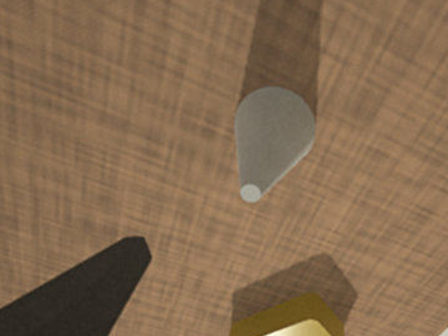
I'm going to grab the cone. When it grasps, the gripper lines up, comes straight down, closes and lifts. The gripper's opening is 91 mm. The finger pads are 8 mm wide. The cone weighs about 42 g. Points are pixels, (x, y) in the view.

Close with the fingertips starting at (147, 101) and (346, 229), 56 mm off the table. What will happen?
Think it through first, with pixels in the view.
Way in: clear.
The fingers overlap it by 17 mm from their tips.
Width at the pads: 15 mm
Once gripped, the pads press on it about 15° from head-on.
Weight: about 42 g
Center of mass: (270, 142), 0 mm horizontally from the middle of where it's gripped
The pads can hold that.
Answer: It's held firmly, and lifts cleanly.
